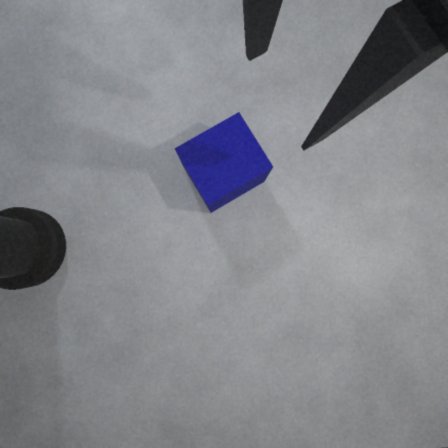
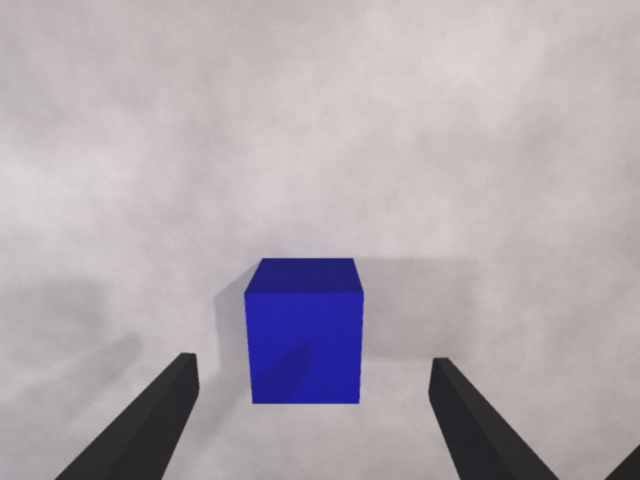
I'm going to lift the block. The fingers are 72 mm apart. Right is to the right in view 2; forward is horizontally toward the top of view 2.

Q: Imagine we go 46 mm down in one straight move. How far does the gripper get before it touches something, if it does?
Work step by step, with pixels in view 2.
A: Path of the gripper's tip: (314, 373) to (316, 302)
Height above the table: 129 mm to 82 mm
Nothing is in the way.
Answer: All the way
